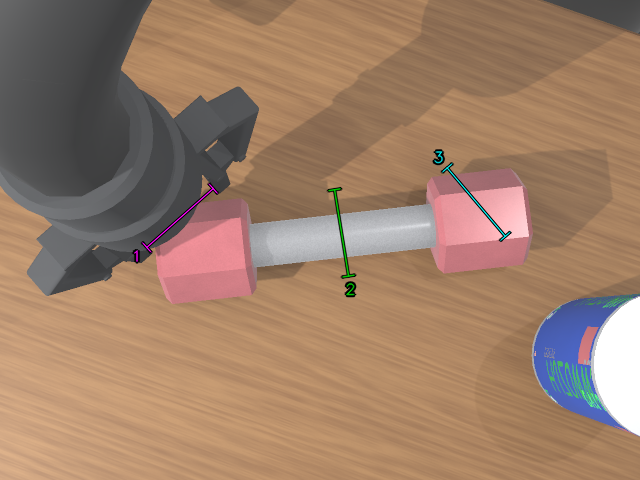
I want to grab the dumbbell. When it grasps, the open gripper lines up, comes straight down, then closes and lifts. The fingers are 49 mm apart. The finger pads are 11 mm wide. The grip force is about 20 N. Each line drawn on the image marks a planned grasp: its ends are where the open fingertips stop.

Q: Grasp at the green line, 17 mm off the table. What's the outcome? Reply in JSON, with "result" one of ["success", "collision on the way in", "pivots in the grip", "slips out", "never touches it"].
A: {"result": "success"}
